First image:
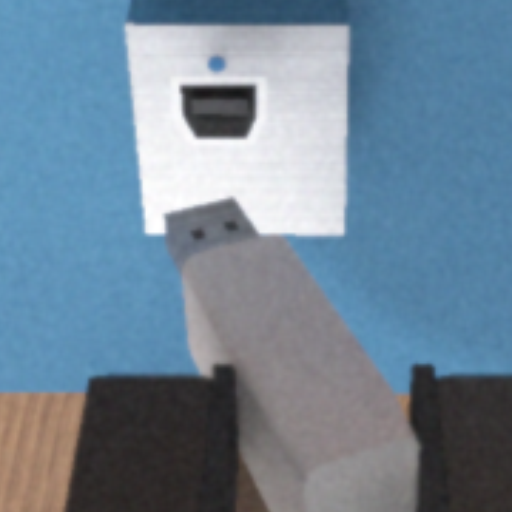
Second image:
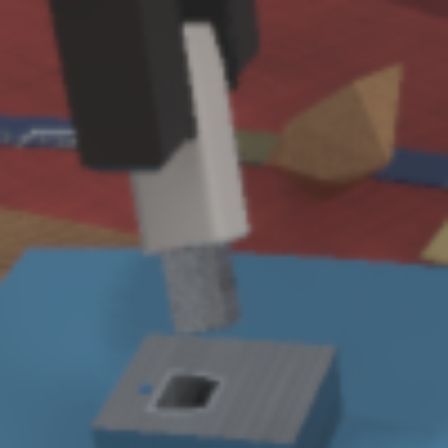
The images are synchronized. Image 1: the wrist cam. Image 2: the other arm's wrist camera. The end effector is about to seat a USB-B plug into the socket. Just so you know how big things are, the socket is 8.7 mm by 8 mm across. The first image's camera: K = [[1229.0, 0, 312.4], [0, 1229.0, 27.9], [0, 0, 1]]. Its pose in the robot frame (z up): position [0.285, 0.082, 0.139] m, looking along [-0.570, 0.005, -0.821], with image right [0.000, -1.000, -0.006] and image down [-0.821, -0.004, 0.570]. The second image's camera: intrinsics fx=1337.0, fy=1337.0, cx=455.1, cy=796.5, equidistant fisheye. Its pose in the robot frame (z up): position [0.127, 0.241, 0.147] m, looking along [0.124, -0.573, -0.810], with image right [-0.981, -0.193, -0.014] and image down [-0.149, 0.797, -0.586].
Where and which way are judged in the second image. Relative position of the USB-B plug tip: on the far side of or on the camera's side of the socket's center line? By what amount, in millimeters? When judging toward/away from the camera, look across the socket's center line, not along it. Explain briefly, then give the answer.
The second image: tip at [210, 327], socket at [187, 392]
The first image: tip at [200, 232], socket at [219, 111]
Let g be the gap along the axis, d the offset away from the second image's camera, and s the offset to the right in the second image
s ≈ 4.9 mm
In the second image it looks 8.5 mm out along the axis: 0.81 g + 0.58 d - 0.01 s = 8.5
In the first image it looks 13.1 mm out along the axis: 0.63 g - 0.41 d + 0.66 s = 13.1
Solving: g = 13.2 mm, d = -3.7 mm
So: camera's side, 3.7 mm

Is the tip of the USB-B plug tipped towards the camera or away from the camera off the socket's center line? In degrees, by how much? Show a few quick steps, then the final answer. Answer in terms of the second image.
If it were straight, the USB-B plug would be seen about 57° from end-on
It's seen about 82° from end-on
Its rear end leans 82 - 57 = 25° away from the camera, so its tip points towards the camera
So: towards, 25°
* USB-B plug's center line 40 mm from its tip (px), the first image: [351, 484]
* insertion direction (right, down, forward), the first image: [0.01, -0.57, 0.82]
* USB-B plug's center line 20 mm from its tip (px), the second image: [187, 189]
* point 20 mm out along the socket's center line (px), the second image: [167, 280]
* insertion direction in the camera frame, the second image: [0.01, 0.59, 0.81]
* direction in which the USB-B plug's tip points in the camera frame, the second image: [0.12, 0.86, 0.49]
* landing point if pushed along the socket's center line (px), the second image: [222, 401]
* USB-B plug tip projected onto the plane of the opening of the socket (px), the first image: [209, 151]

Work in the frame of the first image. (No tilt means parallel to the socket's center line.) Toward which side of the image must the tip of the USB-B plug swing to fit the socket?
Right

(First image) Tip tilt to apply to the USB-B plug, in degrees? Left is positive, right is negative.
-21°
